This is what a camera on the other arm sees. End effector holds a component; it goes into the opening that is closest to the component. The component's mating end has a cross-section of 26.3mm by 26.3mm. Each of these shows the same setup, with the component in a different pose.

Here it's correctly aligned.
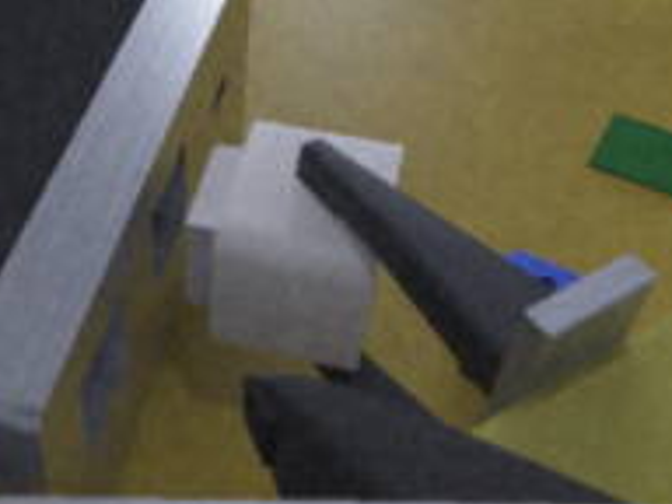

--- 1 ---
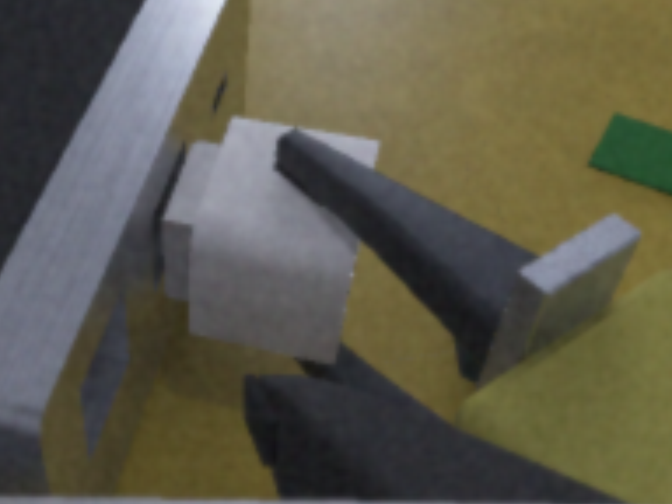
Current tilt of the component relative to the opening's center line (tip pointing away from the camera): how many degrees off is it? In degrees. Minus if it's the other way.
-1
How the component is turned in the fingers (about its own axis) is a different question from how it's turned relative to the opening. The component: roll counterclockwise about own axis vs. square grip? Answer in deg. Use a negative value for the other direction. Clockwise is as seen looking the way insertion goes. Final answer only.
+3
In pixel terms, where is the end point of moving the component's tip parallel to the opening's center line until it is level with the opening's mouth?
(170, 216)

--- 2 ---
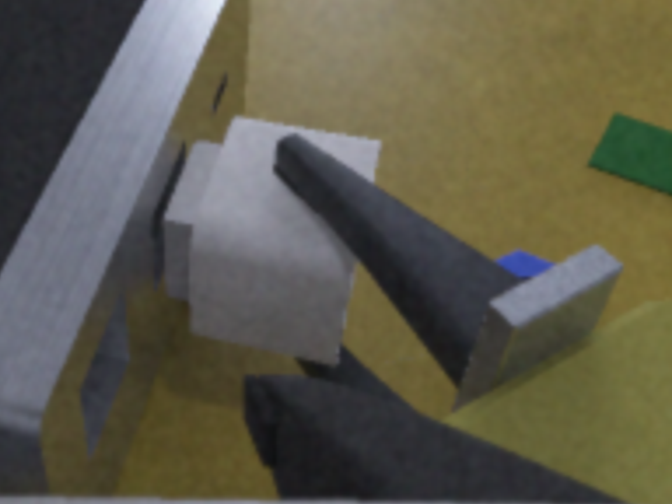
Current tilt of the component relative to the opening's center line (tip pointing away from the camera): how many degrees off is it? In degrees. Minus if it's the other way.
0
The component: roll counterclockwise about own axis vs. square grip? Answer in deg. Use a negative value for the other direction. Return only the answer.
0
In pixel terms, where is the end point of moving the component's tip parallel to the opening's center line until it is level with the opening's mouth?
(170, 216)

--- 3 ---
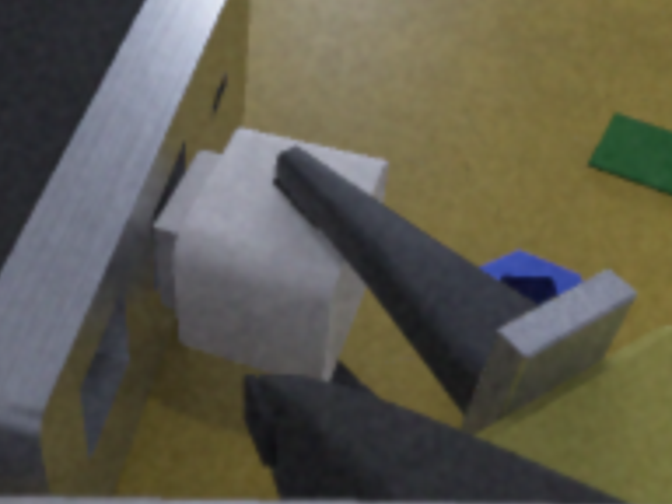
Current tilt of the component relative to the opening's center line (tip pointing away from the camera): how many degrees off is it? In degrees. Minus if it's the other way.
+7
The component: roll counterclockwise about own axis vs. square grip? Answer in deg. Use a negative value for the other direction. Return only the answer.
0
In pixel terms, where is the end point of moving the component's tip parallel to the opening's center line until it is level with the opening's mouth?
(166, 224)

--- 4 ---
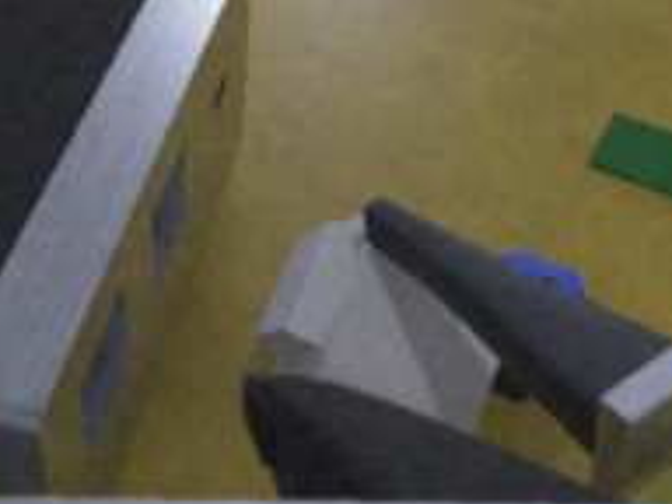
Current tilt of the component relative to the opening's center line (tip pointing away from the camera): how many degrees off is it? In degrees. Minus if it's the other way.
-16
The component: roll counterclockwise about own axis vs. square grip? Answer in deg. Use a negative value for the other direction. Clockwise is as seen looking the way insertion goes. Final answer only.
+27
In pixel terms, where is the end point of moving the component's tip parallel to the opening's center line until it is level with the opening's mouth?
(157, 252)

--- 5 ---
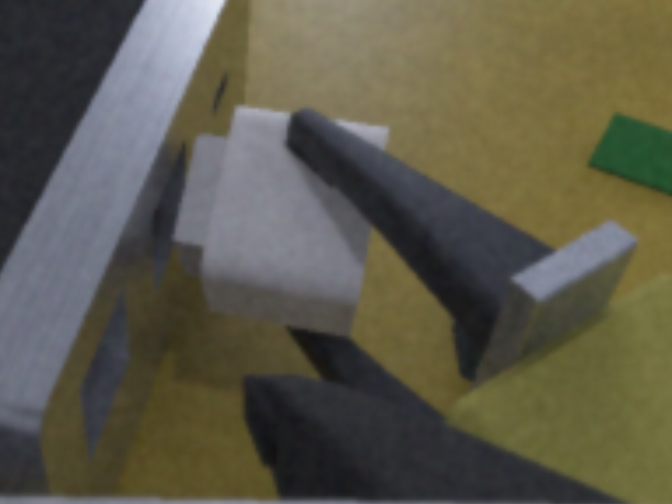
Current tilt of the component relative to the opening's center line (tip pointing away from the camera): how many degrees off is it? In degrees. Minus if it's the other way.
-1
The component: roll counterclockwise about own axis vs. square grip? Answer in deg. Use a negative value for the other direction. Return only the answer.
+25
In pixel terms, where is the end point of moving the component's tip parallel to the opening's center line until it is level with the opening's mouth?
(175, 203)

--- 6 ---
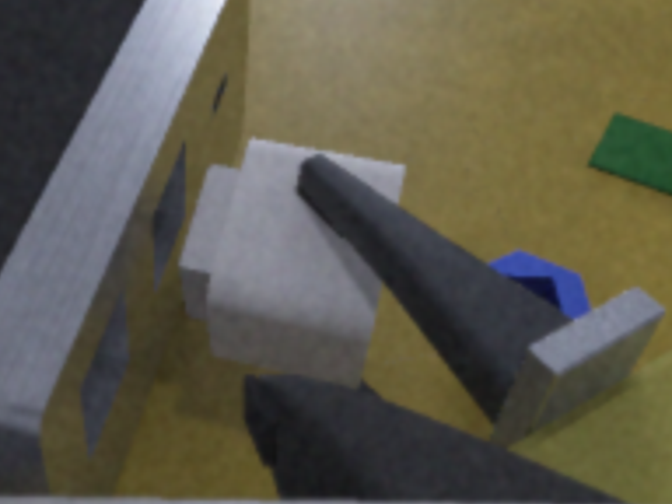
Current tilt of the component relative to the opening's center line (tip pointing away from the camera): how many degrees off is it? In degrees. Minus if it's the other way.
0
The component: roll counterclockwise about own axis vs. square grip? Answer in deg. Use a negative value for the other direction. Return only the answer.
+15
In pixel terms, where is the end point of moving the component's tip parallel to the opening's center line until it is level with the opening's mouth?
(163, 234)

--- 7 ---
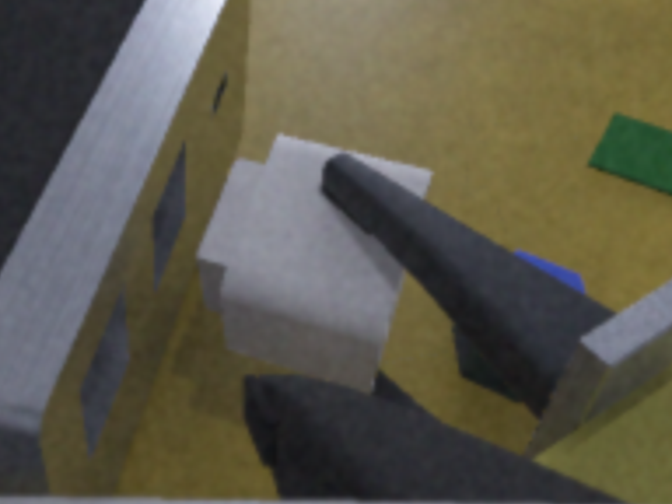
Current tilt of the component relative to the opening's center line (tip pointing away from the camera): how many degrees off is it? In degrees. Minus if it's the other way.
+3
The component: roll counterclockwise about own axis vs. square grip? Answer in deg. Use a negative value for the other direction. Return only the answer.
+15
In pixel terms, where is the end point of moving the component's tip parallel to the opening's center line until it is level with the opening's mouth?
(166, 224)
